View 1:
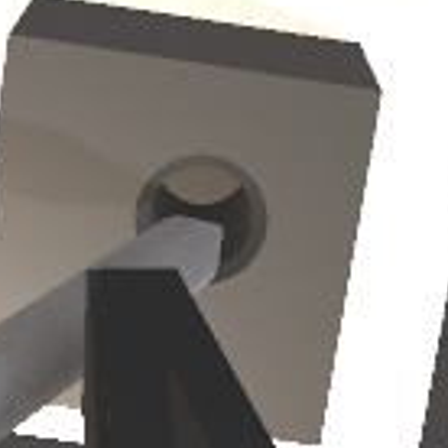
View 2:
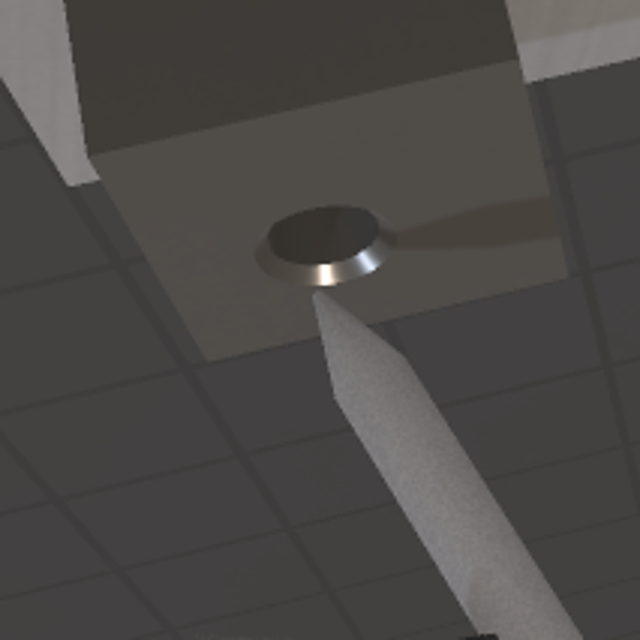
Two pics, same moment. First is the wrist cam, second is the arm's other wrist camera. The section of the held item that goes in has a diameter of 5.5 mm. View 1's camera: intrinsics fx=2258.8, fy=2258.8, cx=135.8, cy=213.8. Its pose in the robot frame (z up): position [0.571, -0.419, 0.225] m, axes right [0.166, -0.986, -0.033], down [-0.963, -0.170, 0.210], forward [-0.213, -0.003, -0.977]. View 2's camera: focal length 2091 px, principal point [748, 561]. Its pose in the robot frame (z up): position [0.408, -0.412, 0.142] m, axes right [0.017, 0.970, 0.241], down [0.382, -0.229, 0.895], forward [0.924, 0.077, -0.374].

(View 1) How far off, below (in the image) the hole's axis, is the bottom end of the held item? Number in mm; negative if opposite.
0

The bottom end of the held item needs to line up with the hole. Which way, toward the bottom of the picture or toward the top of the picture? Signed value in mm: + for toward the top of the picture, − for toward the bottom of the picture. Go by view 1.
0

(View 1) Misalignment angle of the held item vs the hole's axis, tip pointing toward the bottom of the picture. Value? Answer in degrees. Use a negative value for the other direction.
0

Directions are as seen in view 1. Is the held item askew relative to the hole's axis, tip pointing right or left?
Right
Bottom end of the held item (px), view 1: [217, 229]
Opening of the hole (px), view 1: [201, 220]
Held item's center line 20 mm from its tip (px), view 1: [123, 294]
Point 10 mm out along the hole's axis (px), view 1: [200, 250]
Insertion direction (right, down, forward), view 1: [0.03, -0.21, 0.98]
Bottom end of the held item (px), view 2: [318, 294]
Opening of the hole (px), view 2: [326, 246]
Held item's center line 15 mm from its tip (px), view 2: [416, 452]
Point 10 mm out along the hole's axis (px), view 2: [350, 368]
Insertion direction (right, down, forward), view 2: [-0.24, -0.90, 0.37]
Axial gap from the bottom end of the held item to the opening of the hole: 3 mm
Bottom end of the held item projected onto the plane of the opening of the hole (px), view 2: [310, 252]
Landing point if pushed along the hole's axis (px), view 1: [217, 219]

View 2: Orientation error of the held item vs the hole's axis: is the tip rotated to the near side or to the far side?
Far side

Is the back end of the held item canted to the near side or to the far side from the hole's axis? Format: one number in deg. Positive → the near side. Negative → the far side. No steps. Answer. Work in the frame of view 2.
5
